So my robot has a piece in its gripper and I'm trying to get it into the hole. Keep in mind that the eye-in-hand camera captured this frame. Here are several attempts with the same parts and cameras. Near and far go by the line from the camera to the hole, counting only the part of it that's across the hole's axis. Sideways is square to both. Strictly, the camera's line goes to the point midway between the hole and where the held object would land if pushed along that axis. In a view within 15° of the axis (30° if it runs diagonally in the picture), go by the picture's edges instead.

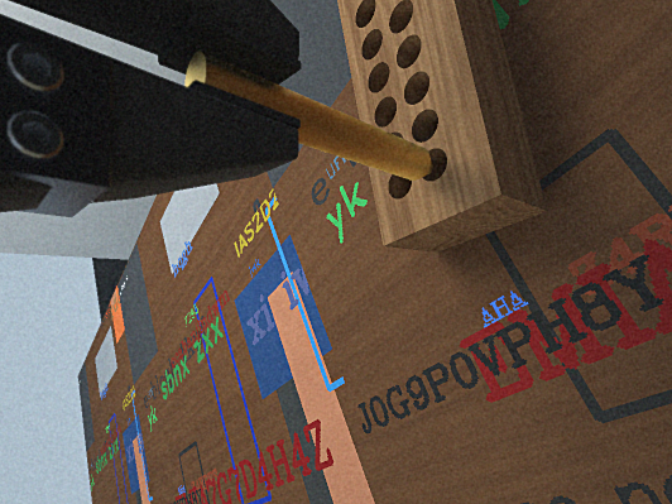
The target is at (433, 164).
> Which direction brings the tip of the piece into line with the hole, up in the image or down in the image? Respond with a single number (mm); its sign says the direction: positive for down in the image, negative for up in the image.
-1.4
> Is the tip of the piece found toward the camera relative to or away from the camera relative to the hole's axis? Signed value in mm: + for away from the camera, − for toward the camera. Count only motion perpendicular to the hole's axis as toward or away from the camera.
0.3
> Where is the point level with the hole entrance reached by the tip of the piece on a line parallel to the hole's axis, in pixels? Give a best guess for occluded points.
(430, 169)

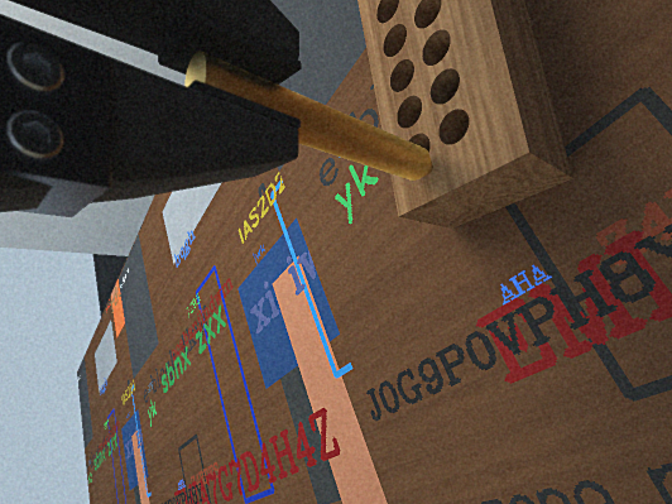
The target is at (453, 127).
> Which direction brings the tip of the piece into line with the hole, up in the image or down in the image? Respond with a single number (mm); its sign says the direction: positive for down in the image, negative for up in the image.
-13.4
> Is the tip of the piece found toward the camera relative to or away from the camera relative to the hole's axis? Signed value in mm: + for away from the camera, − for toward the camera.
1.8
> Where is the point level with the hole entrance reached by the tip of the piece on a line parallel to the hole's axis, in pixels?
(428, 168)

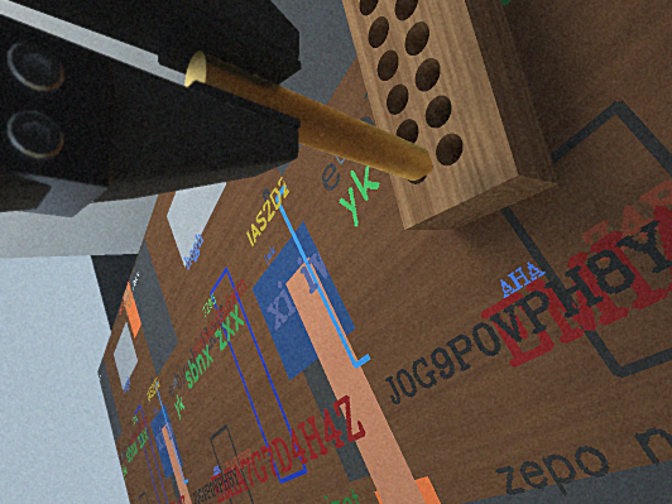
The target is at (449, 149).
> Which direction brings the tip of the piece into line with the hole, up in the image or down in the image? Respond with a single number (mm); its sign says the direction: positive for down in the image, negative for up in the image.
-6.8
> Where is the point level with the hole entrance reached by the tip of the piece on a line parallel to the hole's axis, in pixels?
(448, 171)

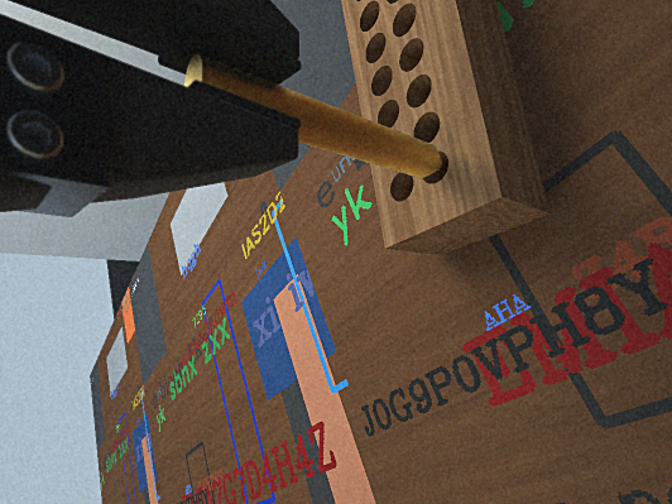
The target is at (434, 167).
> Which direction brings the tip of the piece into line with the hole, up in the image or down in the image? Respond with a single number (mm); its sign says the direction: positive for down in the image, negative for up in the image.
0.9
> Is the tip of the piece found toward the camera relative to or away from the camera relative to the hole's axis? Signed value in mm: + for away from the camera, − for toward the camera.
-1.9
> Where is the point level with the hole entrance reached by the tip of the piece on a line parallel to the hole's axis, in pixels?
(440, 166)
